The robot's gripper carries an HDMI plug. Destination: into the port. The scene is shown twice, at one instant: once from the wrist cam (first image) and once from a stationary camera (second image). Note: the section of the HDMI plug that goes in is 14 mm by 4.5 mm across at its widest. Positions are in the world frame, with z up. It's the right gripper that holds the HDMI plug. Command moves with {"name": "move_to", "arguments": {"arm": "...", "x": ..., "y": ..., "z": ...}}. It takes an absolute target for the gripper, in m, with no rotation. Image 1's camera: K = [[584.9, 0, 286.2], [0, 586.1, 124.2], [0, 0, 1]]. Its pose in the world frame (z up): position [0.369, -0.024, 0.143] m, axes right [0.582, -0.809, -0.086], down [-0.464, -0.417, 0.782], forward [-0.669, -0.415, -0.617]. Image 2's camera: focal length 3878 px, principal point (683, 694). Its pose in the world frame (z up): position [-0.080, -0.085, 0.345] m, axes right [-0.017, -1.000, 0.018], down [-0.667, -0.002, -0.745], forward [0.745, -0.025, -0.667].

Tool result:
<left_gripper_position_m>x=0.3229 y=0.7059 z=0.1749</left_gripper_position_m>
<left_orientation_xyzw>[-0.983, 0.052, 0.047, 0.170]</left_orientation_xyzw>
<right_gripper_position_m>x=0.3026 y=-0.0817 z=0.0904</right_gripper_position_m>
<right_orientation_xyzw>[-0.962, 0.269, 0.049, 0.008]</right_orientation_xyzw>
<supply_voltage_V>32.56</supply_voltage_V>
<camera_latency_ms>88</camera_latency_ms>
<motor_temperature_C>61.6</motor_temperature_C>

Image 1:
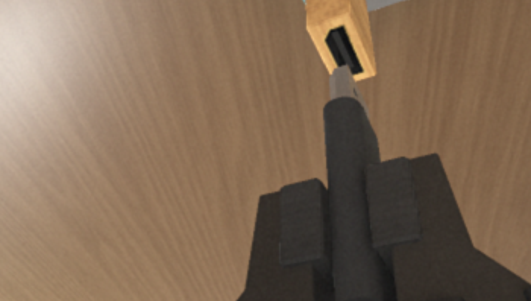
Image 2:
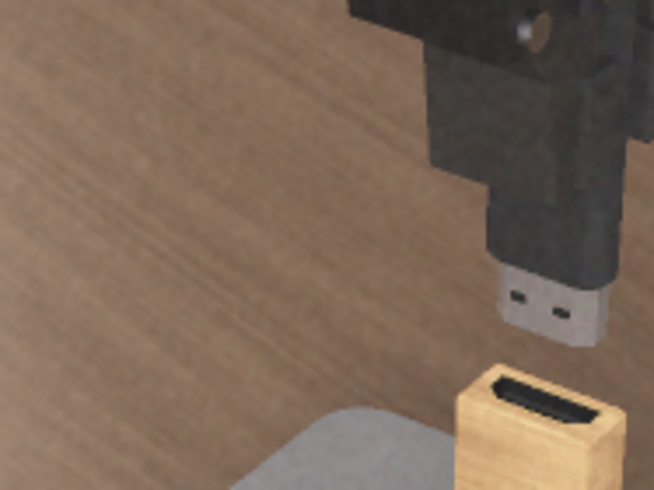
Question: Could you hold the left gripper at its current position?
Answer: {"name": "move_to", "arguments": {"arm": "left", "x": 0.3229, "y": 0.7059, "z": 0.1749}}

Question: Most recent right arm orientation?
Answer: [-0.962, 0.269, 0.049, 0.008]
